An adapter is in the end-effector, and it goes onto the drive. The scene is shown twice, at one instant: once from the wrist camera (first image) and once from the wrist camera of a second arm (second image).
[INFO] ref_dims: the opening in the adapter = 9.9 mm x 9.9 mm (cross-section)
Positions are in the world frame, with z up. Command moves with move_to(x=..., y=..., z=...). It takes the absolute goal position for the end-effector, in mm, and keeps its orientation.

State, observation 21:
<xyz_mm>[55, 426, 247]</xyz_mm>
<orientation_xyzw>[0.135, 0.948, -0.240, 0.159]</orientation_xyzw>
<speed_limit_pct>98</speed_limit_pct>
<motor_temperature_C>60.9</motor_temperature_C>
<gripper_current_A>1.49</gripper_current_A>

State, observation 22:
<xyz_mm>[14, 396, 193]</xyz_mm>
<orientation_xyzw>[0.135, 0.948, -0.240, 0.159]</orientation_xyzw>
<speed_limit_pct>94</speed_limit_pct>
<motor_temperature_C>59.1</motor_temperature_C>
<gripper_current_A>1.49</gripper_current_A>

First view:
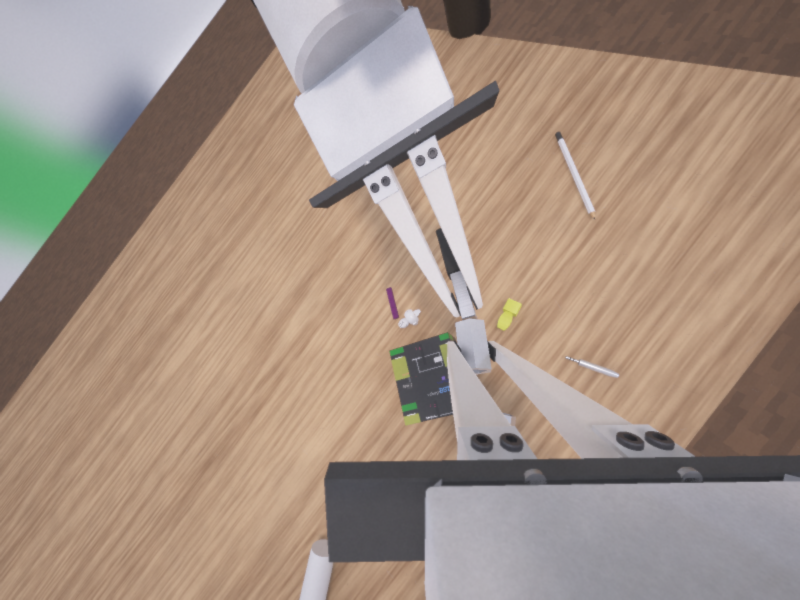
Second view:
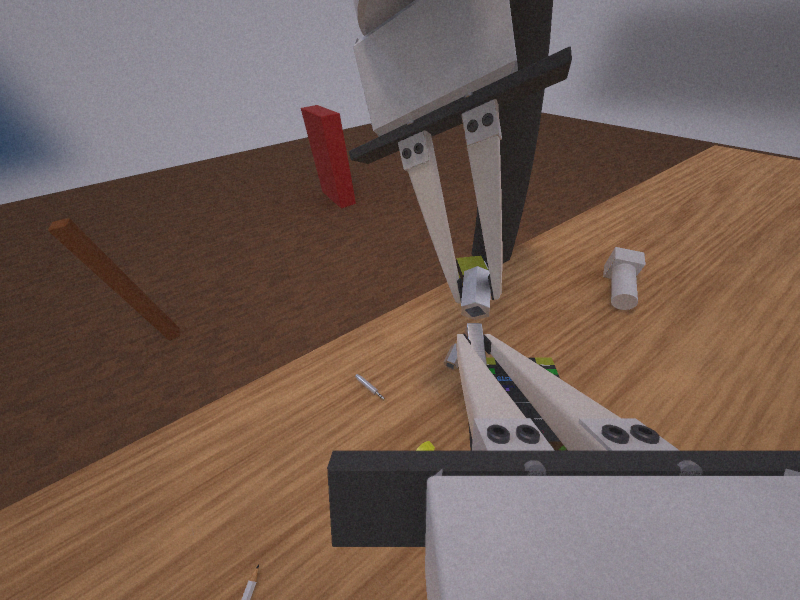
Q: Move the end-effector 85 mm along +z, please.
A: move_to(x=14, y=396, z=278)
